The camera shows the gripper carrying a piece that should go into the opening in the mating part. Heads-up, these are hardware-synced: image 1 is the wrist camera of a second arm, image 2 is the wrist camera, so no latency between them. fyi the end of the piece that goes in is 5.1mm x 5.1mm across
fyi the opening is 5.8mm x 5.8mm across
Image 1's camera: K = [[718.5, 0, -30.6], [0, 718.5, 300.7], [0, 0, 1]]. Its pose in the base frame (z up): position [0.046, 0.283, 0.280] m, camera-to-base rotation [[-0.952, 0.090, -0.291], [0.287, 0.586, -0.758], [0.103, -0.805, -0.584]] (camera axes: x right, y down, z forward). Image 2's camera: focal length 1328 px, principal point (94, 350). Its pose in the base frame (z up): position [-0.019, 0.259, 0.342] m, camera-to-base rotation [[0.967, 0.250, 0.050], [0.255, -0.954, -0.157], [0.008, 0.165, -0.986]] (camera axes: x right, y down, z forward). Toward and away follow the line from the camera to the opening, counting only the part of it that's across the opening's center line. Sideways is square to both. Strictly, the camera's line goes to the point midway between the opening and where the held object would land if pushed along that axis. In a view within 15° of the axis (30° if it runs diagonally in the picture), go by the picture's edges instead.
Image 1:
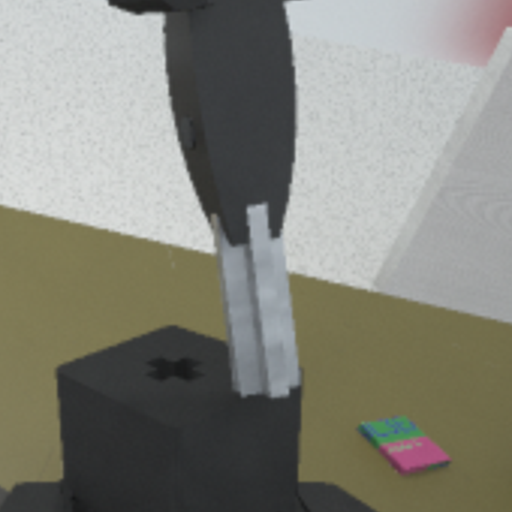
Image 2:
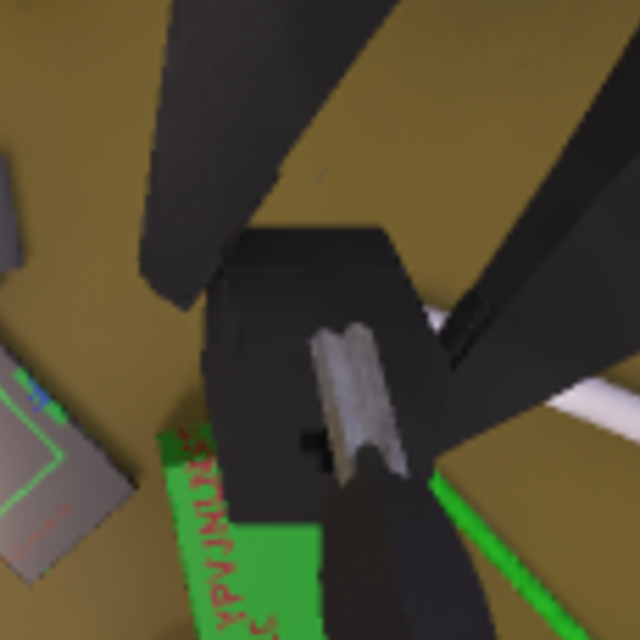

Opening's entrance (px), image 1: (174, 368)
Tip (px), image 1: (267, 388)
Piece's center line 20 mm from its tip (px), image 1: (237, 154)
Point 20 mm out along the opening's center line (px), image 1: (170, 161)
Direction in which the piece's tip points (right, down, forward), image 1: [0.19, 0.97, 0.16]
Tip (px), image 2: (342, 345)
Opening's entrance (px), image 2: (335, 443)
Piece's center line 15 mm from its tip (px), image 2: (375, 488)
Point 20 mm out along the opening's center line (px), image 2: (387, 608)
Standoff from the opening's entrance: 1.1 mm
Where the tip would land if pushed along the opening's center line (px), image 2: (339, 338)
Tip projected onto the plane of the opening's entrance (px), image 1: (266, 400)
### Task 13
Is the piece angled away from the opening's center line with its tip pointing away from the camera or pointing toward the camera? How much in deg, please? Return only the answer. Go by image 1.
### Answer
7° toward
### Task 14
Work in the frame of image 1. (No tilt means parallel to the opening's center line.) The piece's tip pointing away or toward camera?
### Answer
toward
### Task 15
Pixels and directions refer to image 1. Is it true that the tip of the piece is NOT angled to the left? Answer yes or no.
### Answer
yes
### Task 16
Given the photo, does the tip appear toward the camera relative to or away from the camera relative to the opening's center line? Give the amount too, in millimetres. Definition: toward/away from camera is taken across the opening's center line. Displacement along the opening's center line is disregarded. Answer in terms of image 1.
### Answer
5.9 mm toward
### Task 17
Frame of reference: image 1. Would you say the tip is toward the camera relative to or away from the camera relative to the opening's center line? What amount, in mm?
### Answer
5.9 mm toward
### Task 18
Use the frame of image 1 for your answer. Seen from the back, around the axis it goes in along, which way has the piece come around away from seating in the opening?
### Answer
Clockwise
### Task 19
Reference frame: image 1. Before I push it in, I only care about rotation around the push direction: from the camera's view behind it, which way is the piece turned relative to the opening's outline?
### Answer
Clockwise
